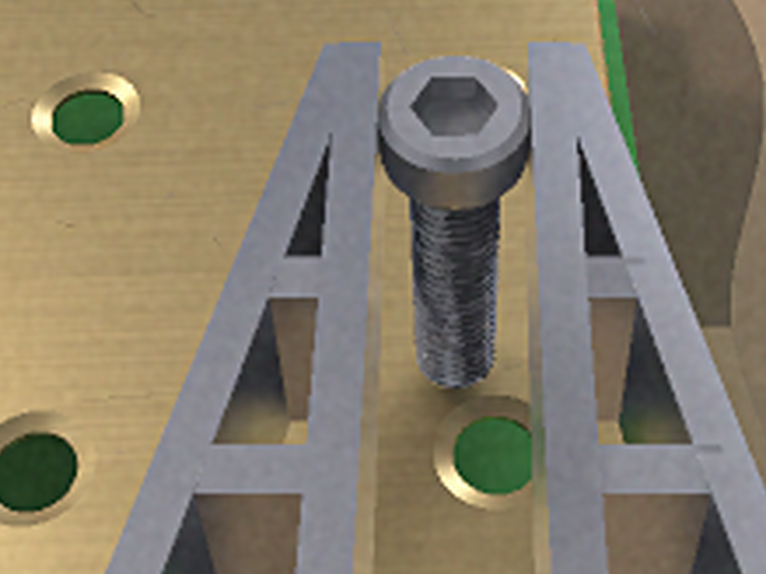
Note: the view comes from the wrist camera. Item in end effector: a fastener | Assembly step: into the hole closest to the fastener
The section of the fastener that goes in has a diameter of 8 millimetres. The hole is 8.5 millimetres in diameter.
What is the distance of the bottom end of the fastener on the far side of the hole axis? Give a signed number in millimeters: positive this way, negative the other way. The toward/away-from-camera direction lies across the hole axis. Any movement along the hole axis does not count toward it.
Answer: 9

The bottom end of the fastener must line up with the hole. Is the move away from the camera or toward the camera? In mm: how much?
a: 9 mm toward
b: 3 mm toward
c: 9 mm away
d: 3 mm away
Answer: a

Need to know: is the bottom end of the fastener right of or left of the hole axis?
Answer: left

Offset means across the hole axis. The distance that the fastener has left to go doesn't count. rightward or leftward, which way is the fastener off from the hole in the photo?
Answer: leftward

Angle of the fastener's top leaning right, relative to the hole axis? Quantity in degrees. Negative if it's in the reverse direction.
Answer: 0

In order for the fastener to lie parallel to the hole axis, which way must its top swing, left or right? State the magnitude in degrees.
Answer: 0 degrees
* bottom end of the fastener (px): (455, 356)
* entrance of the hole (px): (496, 450)
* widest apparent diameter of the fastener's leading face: 78 px
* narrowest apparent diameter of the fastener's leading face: 67 px
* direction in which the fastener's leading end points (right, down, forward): [0.00, 0.66, 0.75]
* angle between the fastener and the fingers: 90 degrees
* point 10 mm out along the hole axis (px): (498, 397)
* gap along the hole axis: 2 mm
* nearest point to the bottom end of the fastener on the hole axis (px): (496, 438)
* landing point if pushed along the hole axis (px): (455, 367)
